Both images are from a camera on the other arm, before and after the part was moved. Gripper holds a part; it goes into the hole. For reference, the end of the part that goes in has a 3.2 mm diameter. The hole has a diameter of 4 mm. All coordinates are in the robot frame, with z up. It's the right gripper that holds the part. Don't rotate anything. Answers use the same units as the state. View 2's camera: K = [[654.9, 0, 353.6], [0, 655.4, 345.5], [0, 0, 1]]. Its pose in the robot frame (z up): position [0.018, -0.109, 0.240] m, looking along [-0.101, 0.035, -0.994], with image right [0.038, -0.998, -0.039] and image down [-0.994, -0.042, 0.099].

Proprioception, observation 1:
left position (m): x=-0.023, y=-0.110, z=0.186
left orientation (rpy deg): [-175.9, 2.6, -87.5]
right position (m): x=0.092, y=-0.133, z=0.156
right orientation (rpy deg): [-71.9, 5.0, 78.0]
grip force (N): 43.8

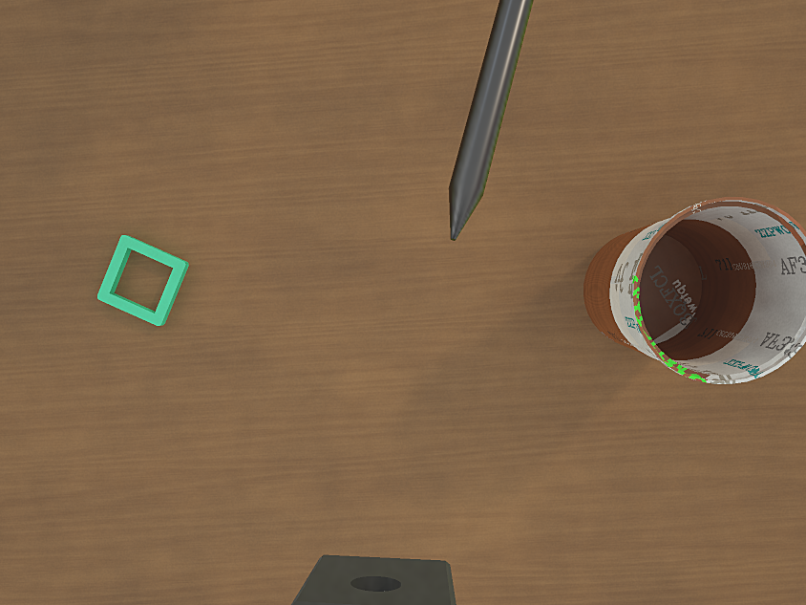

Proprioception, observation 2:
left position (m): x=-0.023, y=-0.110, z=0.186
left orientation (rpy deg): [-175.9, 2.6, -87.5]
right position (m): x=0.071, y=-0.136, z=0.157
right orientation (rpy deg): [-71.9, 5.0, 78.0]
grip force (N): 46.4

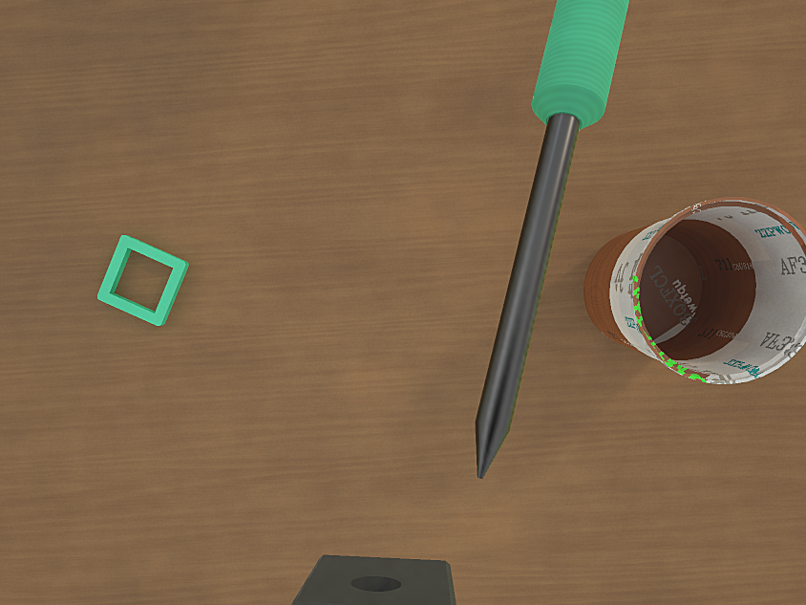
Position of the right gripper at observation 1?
x=0.092, y=-0.133, z=0.156
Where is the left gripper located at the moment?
x=-0.023, y=-0.110, z=0.186
